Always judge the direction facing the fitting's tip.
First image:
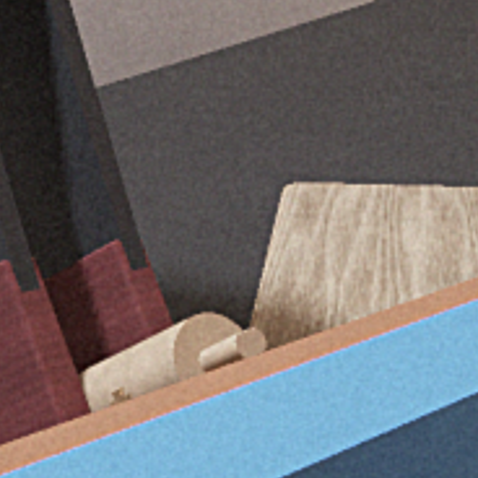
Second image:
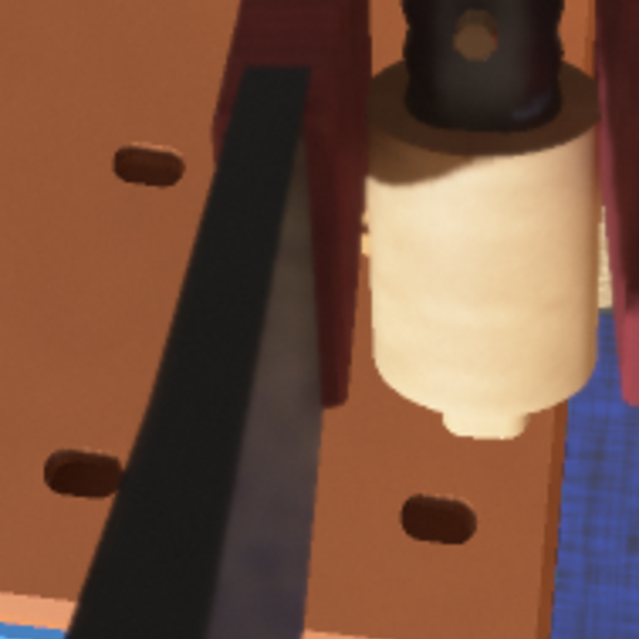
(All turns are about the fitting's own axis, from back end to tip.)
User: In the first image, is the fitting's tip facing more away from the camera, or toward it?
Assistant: toward
